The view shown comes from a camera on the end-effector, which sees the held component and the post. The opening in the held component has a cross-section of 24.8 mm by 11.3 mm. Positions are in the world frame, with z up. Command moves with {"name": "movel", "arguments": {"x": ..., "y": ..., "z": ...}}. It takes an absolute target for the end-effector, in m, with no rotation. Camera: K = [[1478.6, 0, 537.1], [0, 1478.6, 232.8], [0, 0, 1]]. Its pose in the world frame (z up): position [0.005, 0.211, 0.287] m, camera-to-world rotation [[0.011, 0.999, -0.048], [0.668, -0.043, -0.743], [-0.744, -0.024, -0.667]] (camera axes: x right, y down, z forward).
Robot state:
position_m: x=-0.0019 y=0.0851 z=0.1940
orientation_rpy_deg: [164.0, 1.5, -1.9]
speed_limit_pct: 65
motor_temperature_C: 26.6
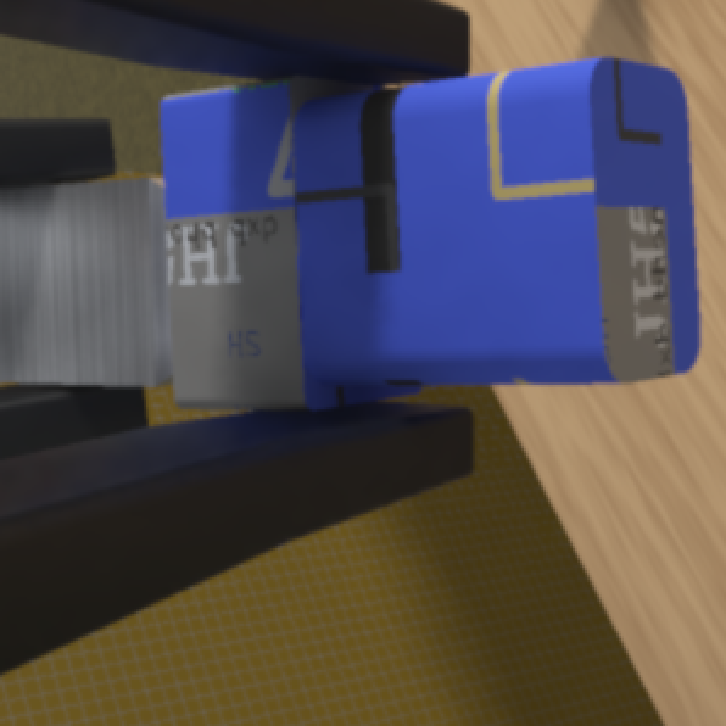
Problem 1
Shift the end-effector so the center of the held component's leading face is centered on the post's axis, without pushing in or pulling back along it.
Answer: {"name": "movel", "arguments": {"x": 0.0010, "y": 0.0831, "z": 0.1869}}
